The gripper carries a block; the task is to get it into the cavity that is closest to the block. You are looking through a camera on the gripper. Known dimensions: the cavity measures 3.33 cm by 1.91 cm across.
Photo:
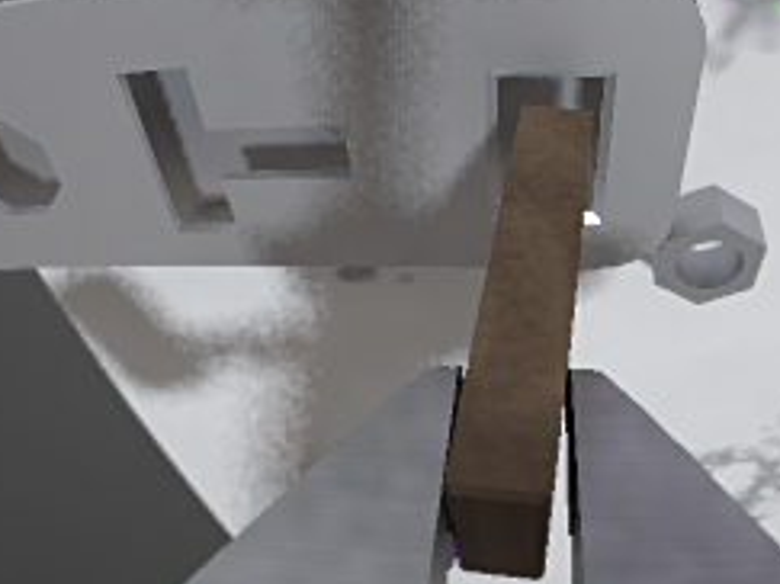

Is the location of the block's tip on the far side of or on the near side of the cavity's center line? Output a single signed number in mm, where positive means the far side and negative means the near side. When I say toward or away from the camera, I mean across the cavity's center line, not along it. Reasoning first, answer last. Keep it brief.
Tip at (555, 162), cavity at (548, 152)
Gap along the axis ≈ 5.7 mm
Pushed straight in, it lands at (554, 143)
Its miss has a component of 8.7 px to the near side
Scale that way ≈ 4.09 px/mm
Offset = 8.7 / 4.09 = 2.1 mm
Answer: -2.1

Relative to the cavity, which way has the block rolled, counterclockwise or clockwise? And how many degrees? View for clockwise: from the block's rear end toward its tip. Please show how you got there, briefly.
Across its tip, its midline runs from (527, 160) to (583, 165)
Matched to the cavity, that would run from (527, 160) to (583, 165)
So it's rolled about 0°
Answer: 0°

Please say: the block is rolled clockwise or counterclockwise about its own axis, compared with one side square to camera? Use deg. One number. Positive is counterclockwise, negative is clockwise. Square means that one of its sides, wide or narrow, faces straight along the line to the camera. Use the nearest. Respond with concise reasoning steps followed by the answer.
Across its tip, its midline runs from (527, 160) to (583, 165)
Square to the camera, that would run from (527, 158) to (583, 167)
So it's rolled about 4° counterclockwise
Answer: 4

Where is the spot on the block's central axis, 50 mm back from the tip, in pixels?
(521, 388)

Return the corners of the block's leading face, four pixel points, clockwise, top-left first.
(528, 106), (587, 111), (579, 213), (526, 209)

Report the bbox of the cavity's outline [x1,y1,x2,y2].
[496, 79, 605, 216]

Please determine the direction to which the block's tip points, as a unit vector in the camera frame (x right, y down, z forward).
[0.13, -0.78, 0.61]

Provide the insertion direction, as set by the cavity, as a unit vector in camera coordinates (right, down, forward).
[0.02, -0.79, 0.61]

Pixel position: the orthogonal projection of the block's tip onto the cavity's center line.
(548, 171)
